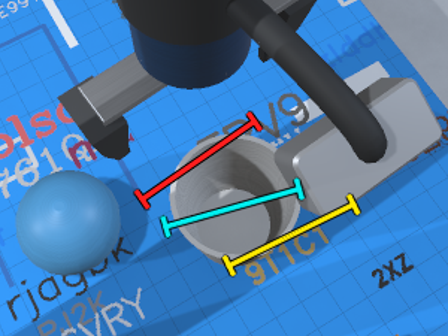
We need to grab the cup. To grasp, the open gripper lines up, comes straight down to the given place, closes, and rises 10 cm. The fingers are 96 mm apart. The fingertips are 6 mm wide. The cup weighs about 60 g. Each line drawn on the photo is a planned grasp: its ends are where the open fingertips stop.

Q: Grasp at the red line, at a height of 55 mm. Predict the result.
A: It slips out as the fingers close.
